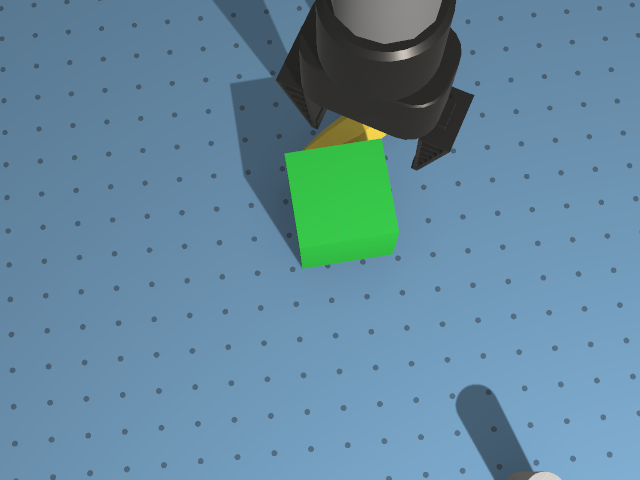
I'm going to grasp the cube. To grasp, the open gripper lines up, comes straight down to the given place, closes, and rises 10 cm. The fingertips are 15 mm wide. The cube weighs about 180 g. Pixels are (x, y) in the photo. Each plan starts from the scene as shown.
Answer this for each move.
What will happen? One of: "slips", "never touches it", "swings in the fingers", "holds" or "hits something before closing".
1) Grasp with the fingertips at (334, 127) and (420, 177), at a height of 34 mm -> slips
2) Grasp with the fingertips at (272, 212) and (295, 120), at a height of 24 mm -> slips
